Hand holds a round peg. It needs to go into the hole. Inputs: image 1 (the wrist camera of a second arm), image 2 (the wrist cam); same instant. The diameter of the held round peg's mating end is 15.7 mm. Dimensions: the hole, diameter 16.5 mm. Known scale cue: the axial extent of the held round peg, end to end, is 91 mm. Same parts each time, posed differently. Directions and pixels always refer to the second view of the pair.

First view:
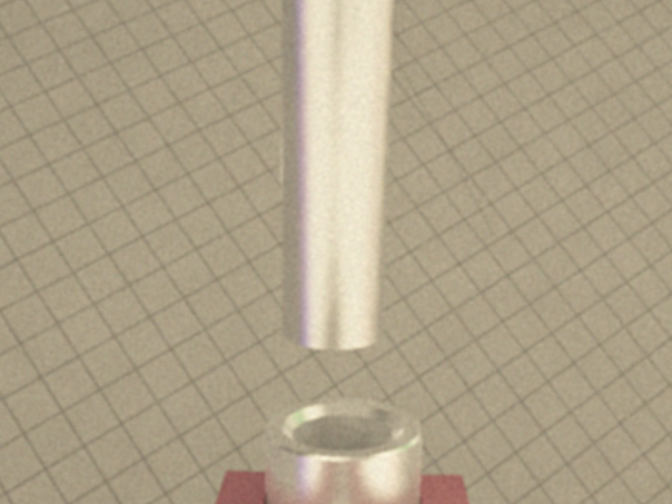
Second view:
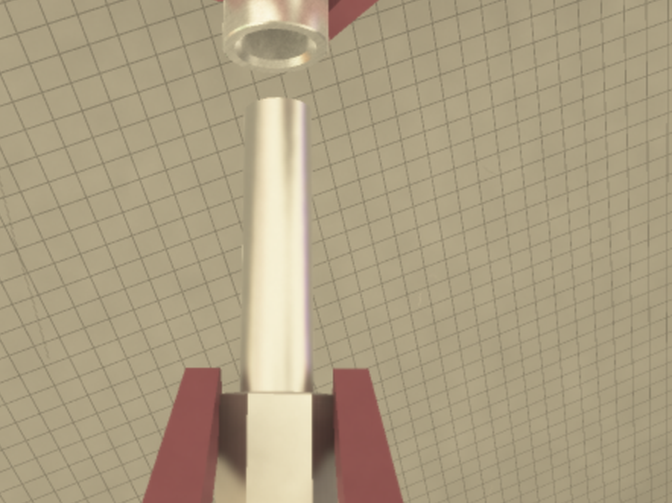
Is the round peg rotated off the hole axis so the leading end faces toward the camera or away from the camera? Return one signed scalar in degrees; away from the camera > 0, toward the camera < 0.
+2
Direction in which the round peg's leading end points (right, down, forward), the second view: [0.01, -0.96, 0.26]

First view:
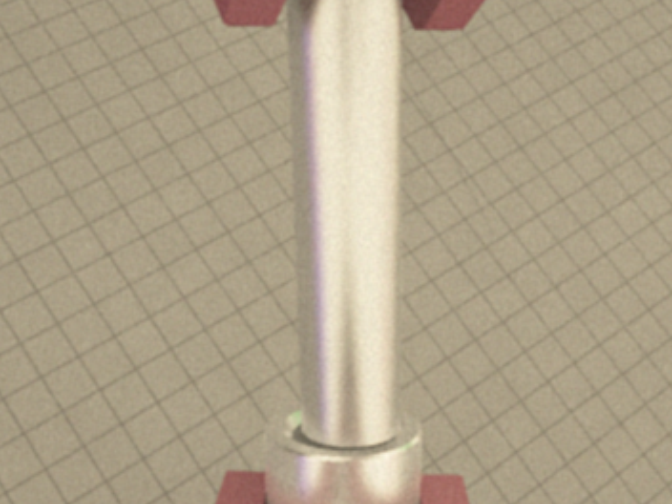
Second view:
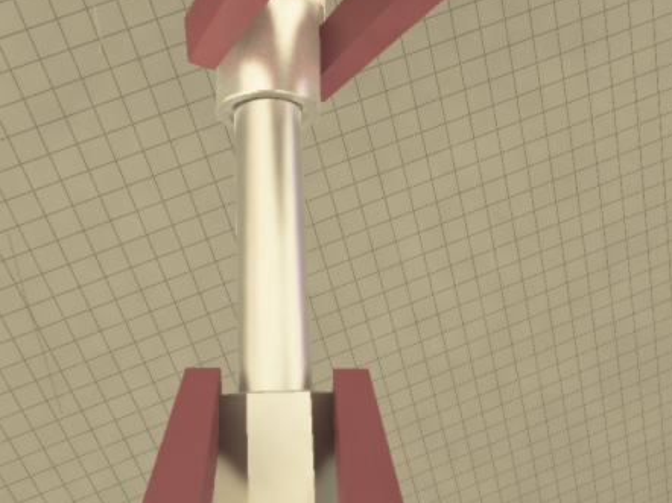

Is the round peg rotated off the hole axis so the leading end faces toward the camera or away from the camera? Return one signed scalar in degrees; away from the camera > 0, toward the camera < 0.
+1
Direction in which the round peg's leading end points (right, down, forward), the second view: [-0.03, -0.96, 0.28]

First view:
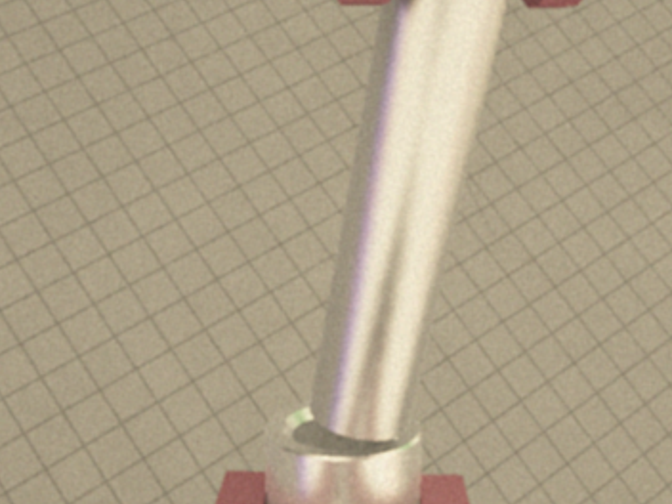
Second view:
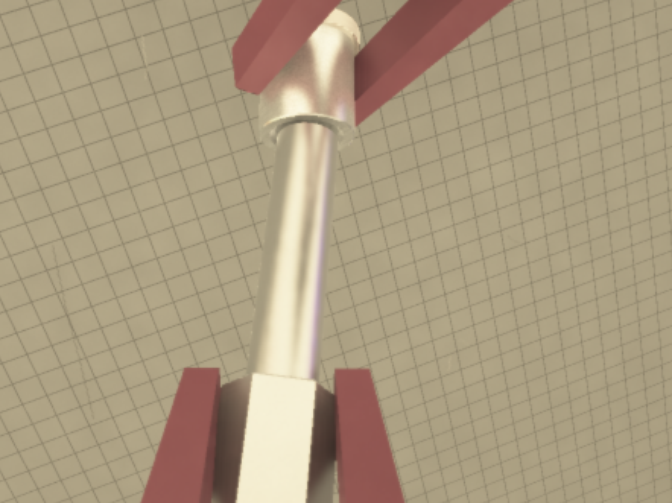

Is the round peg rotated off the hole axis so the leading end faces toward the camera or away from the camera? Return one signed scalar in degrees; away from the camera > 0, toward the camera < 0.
+11
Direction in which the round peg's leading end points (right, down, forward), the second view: [0.11, -0.87, 0.47]

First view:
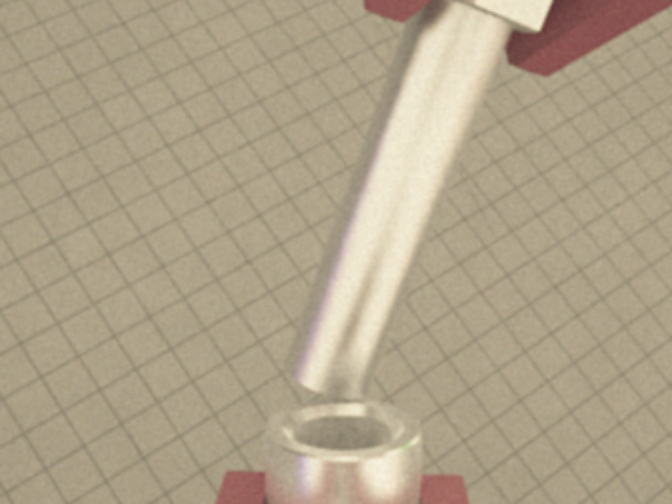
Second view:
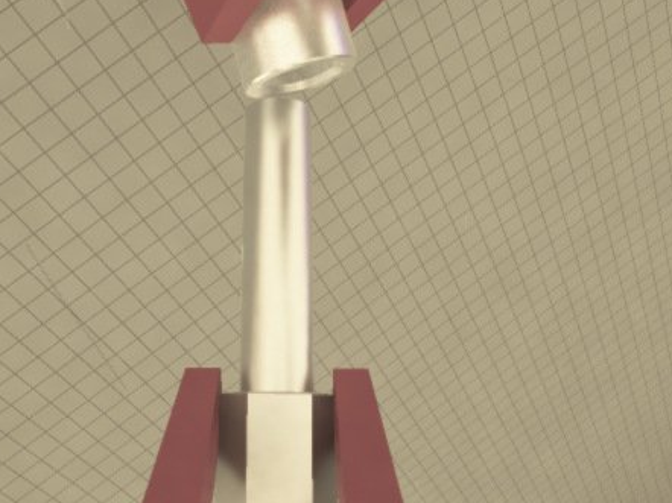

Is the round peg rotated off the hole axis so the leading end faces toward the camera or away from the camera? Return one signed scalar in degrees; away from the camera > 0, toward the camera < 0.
+14
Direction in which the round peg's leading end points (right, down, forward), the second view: [0.01, -0.96, 0.26]
